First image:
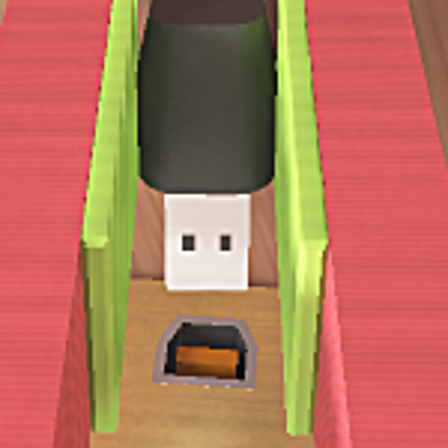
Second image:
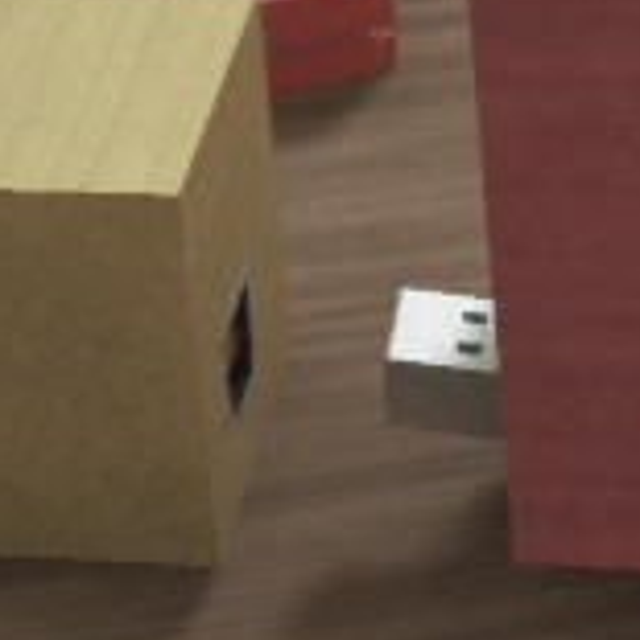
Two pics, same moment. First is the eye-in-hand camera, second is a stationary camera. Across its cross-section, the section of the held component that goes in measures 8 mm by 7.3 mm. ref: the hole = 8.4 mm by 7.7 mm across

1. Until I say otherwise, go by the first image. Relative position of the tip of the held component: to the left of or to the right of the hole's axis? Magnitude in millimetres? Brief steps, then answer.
Leading end at [207, 270], hole at [207, 350]
Gap along the axis ≈ 11.1 mm
Pushed straight in, it lands at [206, 350]
Its miss has a component of 0.8 px left
Scale that way ≈ 9.5 px/mm
Offset = 0.8 / 9.5 = 0.1 mm
Final answer: left, 0.1 mm
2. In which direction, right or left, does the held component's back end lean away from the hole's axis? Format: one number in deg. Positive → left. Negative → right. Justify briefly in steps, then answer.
Leading end at [207, 270]
20 mm back along its center line: [207, 93]
If it were straight, that would be at [210, 108]
The difference has a component of 3.6 px left
At about 10.71 px/mm, that's 3.6 / 10.71 = 0.3 mm
Its back end leans asin(0.3 / 20) = 1° that way, so its leading end points right
Final answer: 1
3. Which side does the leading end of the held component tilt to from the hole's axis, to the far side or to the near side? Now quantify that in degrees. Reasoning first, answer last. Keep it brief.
If it were straight, the held component would be seen about 48° from end-on
It's seen about 56° from end-on
Its back end leans 56 - 48 = 8° to the far side, so its leading end points to the near side
Final answer: near side, 8 degrees
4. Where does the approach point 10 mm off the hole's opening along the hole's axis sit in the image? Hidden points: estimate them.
[208, 279]
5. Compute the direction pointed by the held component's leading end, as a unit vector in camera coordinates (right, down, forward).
[0.00, 0.90, 0.43]
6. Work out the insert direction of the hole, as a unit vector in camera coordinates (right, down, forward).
[-0.02, 0.84, 0.55]
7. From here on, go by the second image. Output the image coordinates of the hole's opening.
[239, 355]
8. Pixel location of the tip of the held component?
[390, 361]
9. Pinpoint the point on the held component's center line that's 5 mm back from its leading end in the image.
[458, 370]
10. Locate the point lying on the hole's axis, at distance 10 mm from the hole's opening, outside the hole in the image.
[374, 360]
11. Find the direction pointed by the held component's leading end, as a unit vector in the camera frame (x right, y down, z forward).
[-0.98, -0.12, 0.15]
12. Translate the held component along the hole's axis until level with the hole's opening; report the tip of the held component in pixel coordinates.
[239, 355]
